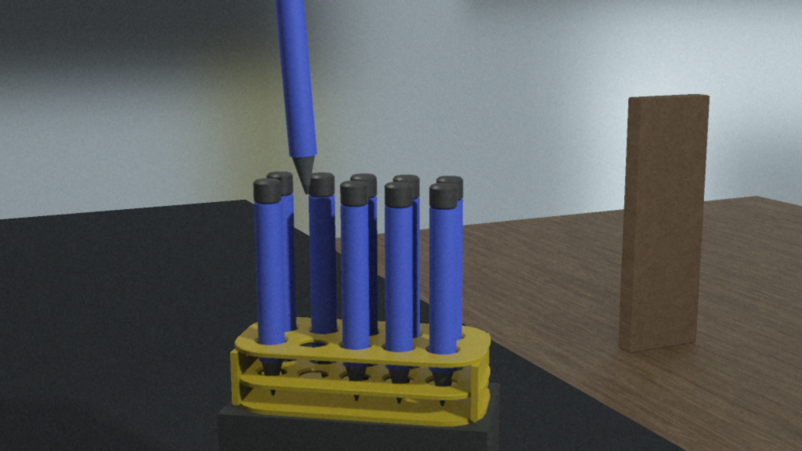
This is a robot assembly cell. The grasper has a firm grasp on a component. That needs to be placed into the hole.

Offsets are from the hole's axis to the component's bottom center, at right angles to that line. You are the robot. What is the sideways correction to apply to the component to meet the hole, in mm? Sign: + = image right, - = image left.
+1.5 mm
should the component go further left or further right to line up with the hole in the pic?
further right
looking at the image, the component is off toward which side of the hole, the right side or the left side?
the left side
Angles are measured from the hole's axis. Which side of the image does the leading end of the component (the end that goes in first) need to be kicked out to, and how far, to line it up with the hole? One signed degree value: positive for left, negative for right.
3.8°
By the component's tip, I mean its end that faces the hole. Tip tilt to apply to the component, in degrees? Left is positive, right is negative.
+3.8°
